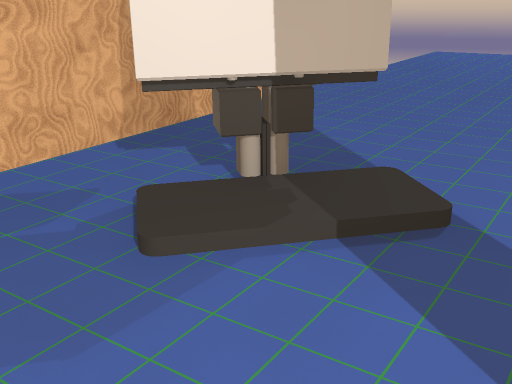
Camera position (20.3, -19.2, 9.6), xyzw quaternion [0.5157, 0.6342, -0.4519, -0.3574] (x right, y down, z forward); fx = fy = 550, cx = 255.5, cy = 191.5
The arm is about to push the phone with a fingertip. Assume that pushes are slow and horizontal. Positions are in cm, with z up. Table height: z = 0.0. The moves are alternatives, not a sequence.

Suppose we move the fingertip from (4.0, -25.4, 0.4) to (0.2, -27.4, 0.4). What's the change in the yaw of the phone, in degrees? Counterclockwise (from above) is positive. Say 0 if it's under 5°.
-18

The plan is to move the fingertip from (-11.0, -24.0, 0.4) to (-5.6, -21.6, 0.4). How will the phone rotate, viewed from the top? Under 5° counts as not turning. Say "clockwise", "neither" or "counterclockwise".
clockwise

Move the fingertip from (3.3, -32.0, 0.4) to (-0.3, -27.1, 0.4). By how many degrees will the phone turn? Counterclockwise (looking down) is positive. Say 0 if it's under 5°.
0

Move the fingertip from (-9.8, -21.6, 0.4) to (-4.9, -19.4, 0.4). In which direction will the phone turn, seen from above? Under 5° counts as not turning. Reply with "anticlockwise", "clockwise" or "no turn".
clockwise
